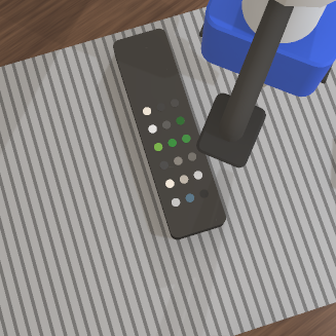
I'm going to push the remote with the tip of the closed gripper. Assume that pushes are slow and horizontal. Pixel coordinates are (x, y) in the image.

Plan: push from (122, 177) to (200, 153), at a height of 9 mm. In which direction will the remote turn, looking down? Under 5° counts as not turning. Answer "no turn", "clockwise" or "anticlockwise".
anticlockwise
